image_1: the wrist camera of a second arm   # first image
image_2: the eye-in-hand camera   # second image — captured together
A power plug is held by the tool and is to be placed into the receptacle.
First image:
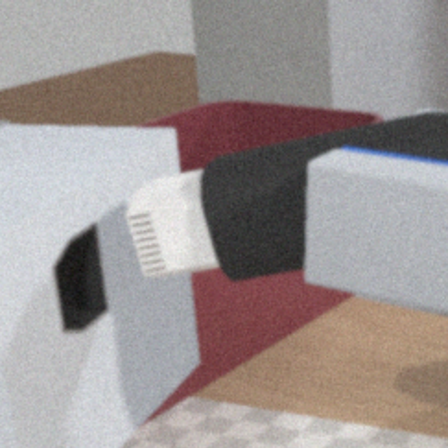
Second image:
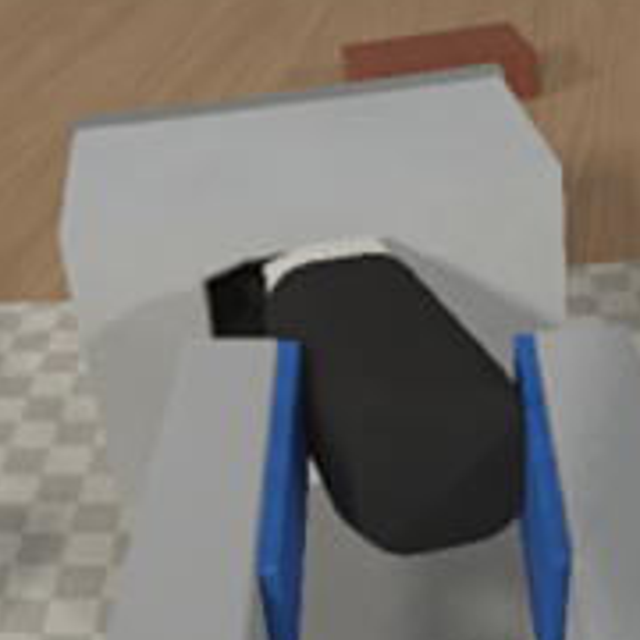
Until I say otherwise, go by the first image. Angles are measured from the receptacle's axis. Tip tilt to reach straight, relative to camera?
2° away from the camera.
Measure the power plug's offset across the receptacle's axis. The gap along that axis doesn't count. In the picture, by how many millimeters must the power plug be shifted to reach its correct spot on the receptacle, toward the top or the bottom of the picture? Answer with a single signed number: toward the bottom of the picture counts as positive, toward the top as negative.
+8.3 mm
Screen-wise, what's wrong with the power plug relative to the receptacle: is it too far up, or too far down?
It's too far up on the screen.
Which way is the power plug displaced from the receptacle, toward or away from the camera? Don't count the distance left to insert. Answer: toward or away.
away
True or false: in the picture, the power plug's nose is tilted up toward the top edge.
False
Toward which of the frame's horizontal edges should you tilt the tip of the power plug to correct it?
Toward the top edge
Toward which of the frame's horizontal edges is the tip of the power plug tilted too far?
Toward the bottom edge
